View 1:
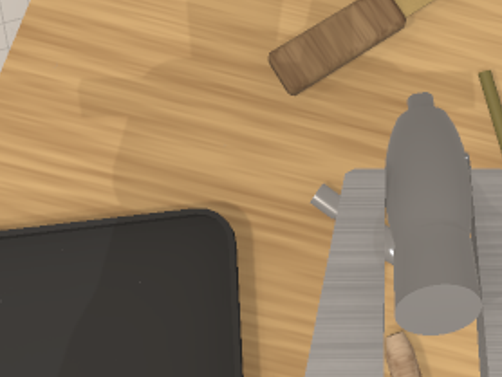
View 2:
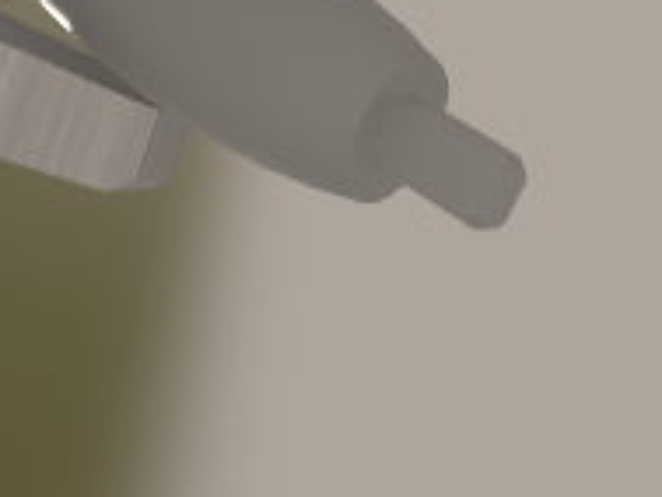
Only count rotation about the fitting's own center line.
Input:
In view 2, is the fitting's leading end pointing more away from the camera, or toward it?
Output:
toward
